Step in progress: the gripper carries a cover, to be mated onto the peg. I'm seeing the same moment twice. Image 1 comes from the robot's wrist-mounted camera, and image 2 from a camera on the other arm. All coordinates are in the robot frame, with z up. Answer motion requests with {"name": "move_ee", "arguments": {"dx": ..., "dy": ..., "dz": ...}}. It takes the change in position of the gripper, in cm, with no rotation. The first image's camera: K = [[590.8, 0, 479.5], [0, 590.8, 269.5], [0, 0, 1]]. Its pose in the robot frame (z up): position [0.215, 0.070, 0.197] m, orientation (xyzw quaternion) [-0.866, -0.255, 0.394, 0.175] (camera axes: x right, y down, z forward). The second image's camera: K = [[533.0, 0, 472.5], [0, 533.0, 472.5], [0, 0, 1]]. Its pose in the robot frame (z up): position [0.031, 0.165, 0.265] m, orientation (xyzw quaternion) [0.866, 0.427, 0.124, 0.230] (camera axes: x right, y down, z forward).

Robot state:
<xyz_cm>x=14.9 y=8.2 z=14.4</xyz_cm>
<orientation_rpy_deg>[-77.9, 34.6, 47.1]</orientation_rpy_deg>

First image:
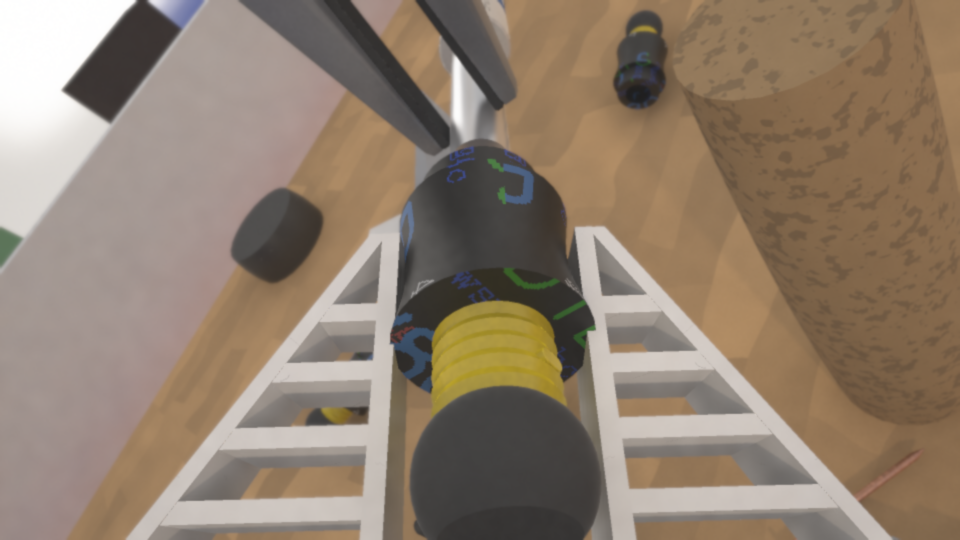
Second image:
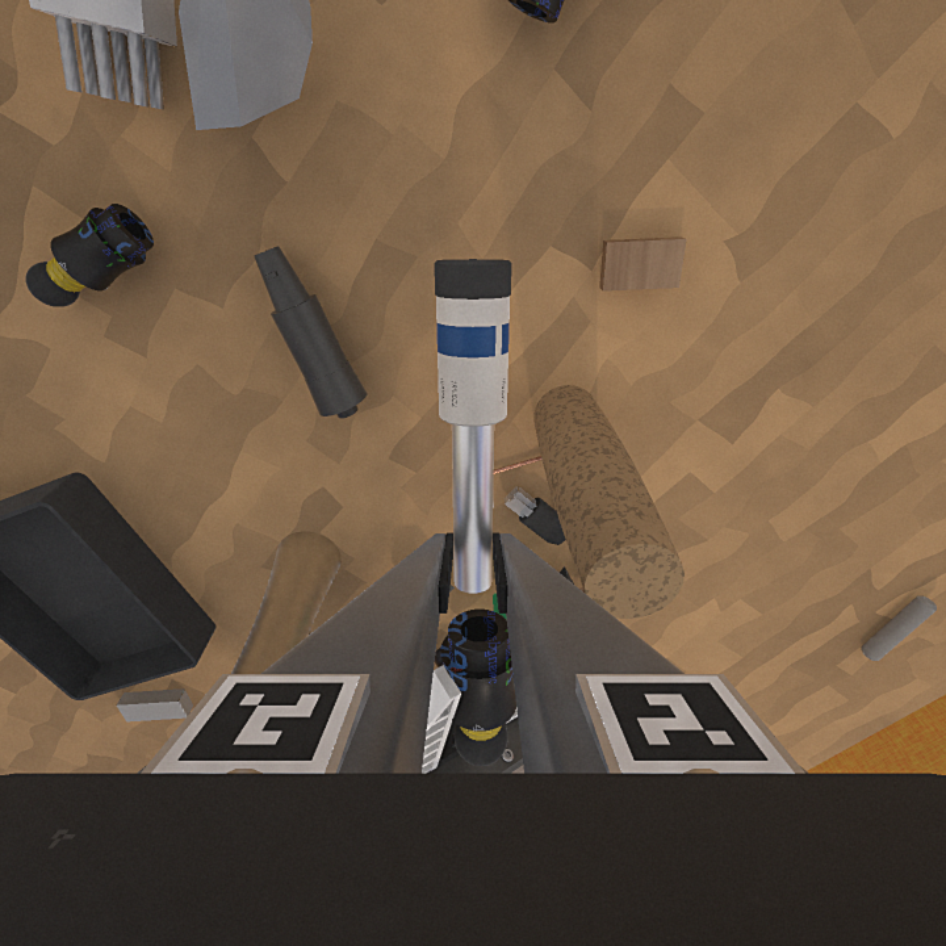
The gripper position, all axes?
x=14.9 y=8.2 z=14.4
